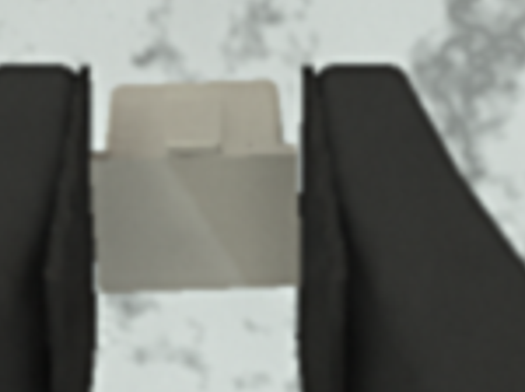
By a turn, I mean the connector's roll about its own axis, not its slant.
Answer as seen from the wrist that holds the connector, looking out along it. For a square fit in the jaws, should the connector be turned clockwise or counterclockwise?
Clockwise
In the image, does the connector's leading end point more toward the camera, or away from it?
Away
